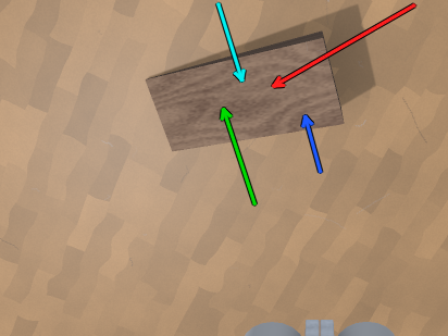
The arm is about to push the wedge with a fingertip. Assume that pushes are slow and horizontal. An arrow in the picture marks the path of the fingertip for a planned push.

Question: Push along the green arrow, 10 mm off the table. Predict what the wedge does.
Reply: It slides, and turns clockwise by about 30° (seen from above).
